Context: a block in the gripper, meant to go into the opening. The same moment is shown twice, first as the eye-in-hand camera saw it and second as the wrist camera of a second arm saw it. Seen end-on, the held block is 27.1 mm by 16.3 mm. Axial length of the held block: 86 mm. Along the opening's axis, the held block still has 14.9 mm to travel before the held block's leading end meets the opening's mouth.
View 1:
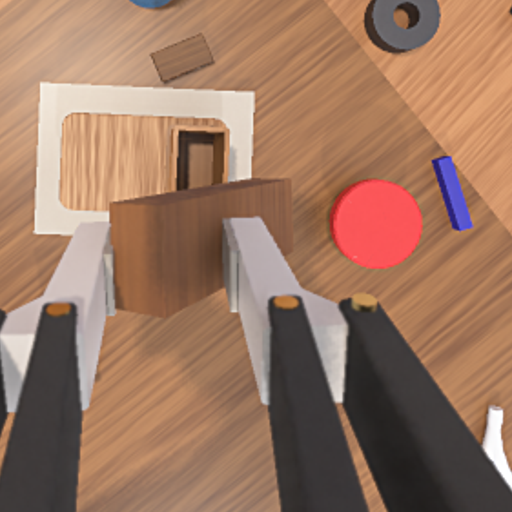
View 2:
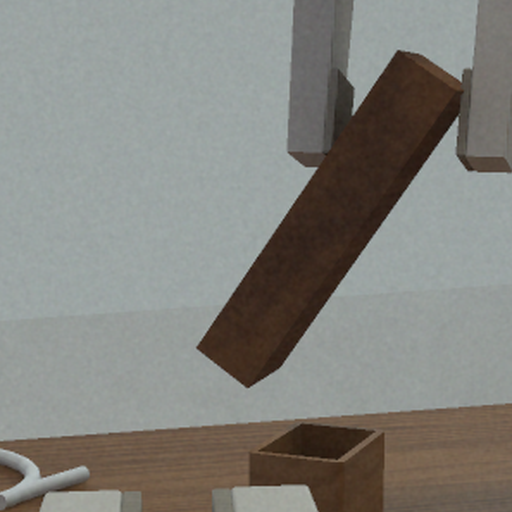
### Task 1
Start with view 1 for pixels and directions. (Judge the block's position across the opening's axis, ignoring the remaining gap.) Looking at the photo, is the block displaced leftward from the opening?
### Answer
No
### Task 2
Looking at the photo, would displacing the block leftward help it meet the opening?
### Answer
Yes
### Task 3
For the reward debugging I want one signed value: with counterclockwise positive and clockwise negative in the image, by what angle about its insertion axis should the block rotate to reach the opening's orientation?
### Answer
-4°
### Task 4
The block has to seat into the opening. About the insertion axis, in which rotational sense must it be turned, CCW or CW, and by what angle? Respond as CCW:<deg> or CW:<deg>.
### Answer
CW:4
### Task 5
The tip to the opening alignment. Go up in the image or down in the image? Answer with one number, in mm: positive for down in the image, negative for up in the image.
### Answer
-17.0
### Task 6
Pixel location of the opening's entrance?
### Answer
[200, 167]
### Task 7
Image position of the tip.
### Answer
[272, 213]
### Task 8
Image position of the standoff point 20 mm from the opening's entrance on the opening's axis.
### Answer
[204, 170]
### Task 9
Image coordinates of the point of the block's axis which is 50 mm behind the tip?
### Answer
[207, 235]
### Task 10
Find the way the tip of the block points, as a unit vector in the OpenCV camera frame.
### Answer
[0.55, -0.02, 0.84]
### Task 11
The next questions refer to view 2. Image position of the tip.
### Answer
[238, 358]
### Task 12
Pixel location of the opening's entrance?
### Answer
[318, 440]
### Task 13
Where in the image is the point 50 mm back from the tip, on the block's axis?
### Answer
[350, 198]
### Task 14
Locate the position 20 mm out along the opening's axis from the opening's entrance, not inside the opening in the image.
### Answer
[319, 357]
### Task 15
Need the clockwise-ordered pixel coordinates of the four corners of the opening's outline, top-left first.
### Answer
[257, 451], [301, 423], [376, 430], [337, 460]
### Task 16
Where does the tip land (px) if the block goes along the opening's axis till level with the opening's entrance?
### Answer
[238, 416]
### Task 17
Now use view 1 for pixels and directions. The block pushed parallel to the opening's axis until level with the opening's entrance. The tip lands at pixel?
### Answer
[264, 209]
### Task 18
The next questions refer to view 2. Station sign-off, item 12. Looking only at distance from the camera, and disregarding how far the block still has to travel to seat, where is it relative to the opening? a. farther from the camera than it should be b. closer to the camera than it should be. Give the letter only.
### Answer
a
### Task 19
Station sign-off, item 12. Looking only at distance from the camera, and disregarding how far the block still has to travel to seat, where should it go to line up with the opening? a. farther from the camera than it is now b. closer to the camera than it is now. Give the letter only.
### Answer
b
